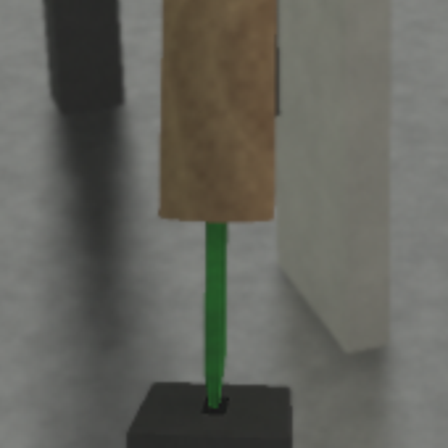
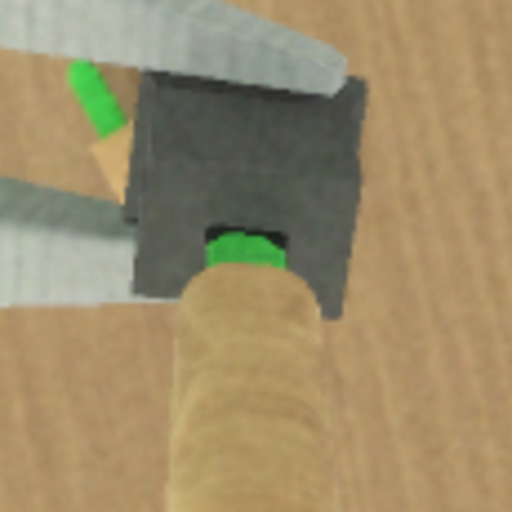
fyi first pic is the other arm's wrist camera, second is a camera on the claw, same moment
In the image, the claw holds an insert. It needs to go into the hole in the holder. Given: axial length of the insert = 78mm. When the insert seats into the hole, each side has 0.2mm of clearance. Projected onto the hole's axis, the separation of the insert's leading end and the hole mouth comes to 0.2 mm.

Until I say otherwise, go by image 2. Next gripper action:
It's lined up and straight, so guide it straight in.
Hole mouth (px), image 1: (215, 404)
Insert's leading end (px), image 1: (214, 403)
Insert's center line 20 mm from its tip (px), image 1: (217, 171)
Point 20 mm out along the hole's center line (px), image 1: (218, 173)
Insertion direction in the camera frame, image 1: [-0.02, 0.99, -0.11]
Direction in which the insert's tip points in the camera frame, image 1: [-0.02, 0.99, -0.11]
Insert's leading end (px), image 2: (245, 239)
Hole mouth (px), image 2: (246, 239)
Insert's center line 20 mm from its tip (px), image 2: (248, 347)
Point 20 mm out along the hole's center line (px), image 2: (249, 347)
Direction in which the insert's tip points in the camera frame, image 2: [0.00, -0.22, 0.97]
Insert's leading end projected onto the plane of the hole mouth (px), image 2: (245, 238)
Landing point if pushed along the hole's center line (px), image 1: (214, 405)
